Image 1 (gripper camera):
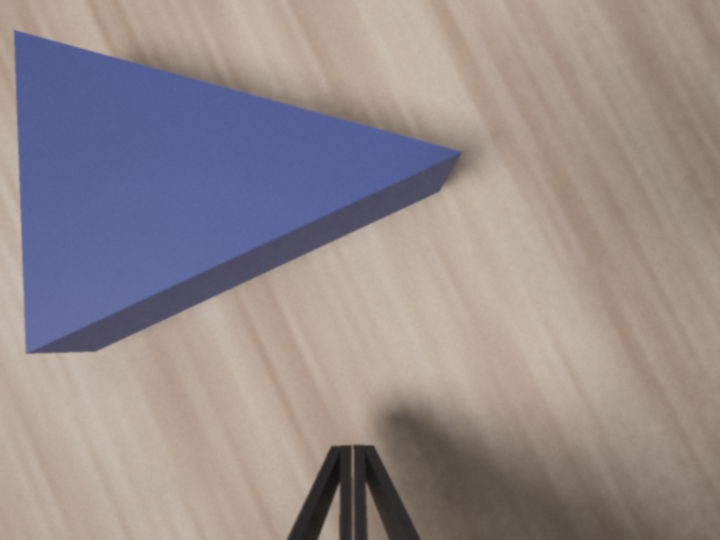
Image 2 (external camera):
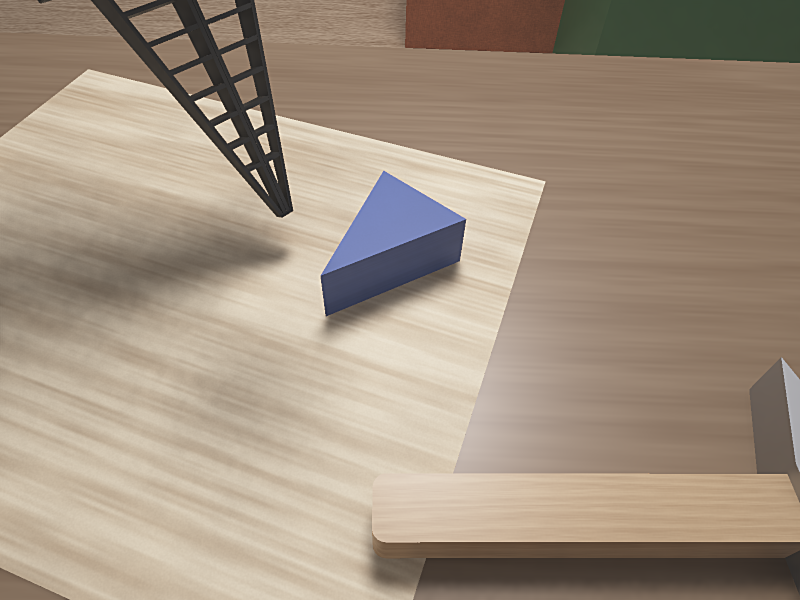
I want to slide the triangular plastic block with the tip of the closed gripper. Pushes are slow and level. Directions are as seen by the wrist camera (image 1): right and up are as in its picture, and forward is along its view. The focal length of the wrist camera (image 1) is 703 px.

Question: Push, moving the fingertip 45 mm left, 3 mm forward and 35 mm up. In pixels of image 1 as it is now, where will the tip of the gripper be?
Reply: (80, 242)

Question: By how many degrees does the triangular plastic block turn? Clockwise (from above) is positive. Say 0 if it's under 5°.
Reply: 30

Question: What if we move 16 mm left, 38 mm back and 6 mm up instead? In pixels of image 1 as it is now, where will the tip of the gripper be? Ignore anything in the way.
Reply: (198, 500)

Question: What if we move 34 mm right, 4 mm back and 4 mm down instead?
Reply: (569, 493)

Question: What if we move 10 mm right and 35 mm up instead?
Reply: (415, 241)
